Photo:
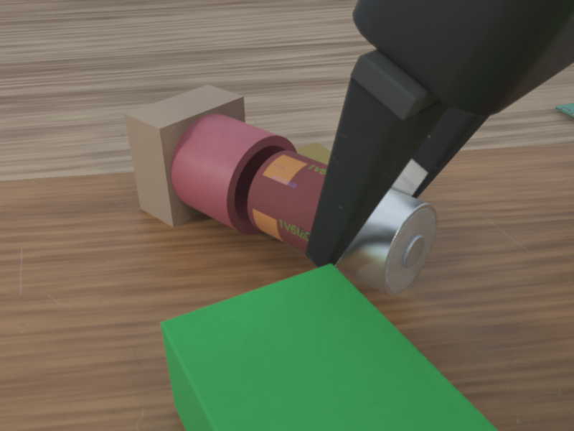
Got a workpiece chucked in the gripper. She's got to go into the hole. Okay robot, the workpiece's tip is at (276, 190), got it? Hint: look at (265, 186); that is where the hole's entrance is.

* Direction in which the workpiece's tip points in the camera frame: [-0.74, -0.35, 0.57]
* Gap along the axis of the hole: 0.59 cm
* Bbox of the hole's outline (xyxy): [234, 145, 293, 225]
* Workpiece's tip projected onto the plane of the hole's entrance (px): (265, 186)
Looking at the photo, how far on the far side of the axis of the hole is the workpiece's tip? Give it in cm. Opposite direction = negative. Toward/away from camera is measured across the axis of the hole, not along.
0.02
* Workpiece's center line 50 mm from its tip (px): (384, 238)
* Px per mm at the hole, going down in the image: 2.5
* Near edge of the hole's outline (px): (239, 175)
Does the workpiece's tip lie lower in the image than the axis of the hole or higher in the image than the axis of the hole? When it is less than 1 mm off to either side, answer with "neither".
neither
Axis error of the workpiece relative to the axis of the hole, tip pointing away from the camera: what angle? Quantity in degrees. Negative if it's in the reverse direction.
0
